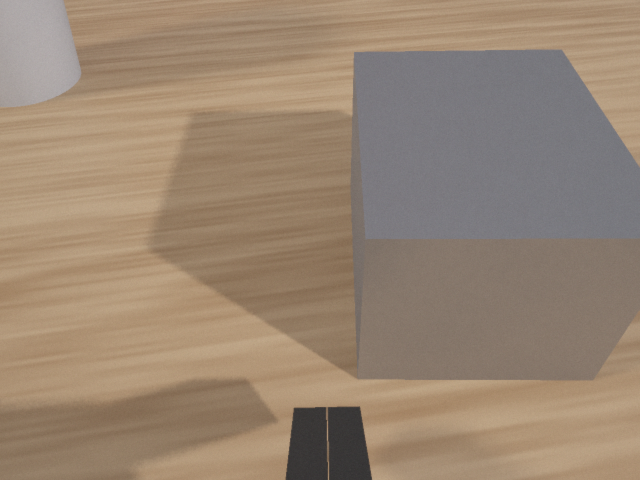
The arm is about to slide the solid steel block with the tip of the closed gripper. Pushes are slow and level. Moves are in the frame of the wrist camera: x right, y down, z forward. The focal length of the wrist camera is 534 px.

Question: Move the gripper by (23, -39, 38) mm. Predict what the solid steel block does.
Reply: It slides, and turns clockwise by about 10° (seen from above).

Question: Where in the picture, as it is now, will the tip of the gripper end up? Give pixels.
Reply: (409, 239)
